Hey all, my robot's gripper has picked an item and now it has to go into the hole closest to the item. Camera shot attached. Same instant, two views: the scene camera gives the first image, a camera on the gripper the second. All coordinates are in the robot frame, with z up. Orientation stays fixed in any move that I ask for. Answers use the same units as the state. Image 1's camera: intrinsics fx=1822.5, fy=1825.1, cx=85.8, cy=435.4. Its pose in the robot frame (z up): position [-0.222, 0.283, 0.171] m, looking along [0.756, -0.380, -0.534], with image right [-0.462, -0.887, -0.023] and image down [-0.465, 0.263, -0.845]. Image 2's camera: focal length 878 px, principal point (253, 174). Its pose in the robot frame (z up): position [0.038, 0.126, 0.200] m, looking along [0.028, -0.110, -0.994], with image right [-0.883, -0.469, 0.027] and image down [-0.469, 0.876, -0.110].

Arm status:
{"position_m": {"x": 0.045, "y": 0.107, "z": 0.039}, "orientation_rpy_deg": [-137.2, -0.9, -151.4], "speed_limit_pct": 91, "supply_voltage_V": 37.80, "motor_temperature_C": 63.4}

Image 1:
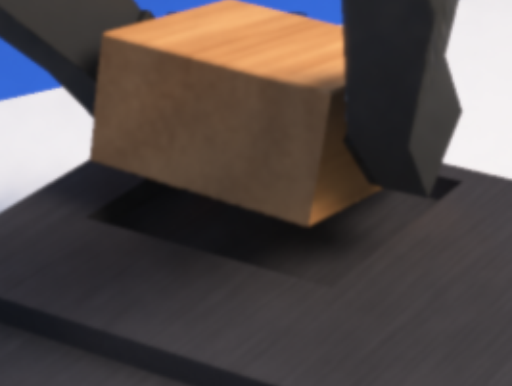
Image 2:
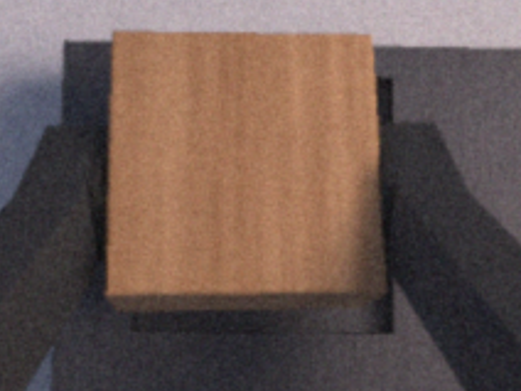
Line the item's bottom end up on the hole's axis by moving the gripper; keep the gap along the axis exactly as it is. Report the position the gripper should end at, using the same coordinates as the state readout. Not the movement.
{"x": 0.040, "y": 0.106, "z": 0.039}

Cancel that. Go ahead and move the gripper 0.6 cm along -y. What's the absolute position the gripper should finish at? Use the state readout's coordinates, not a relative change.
{"x": 0.045, "y": 0.101, "z": 0.039}
